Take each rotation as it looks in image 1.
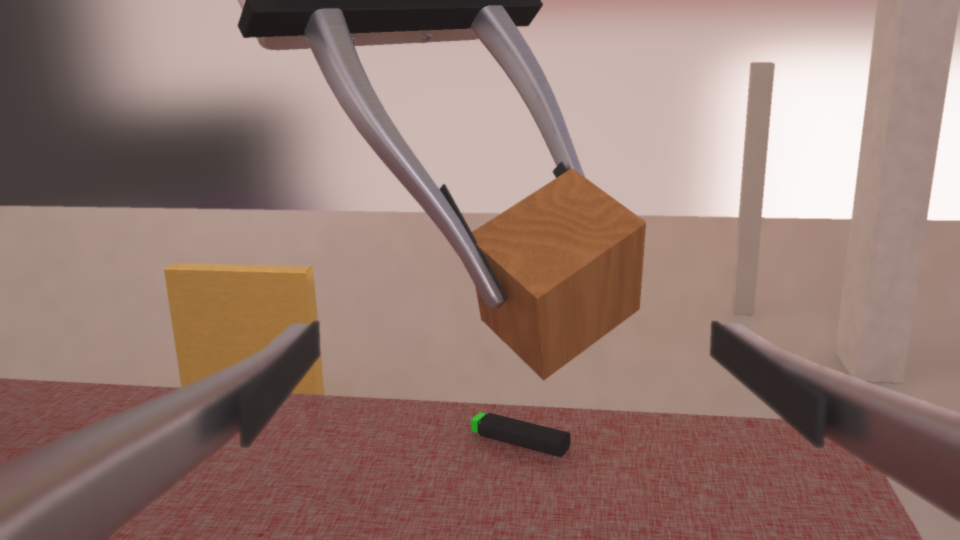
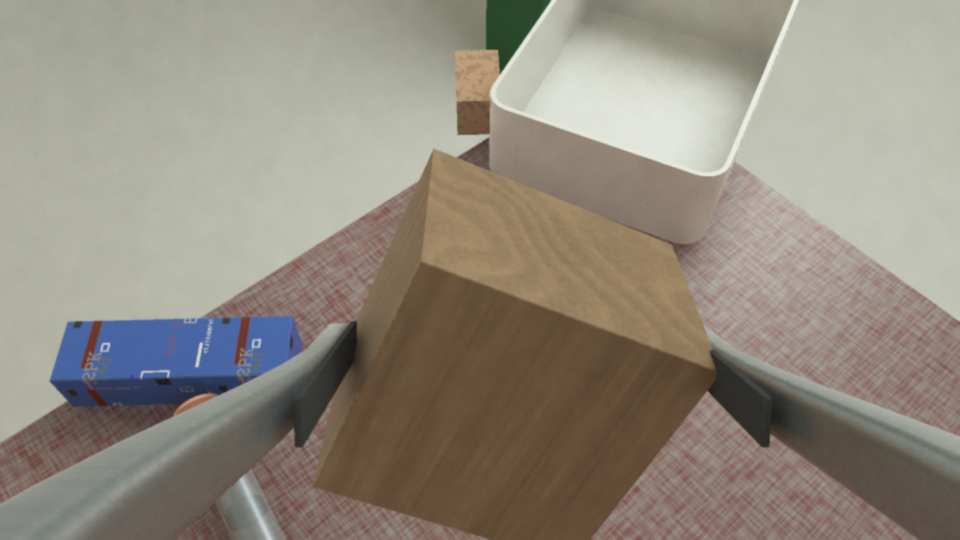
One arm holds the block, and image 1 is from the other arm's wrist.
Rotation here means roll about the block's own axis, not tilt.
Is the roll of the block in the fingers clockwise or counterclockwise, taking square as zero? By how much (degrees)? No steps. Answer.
counterclockwise, 24 deg
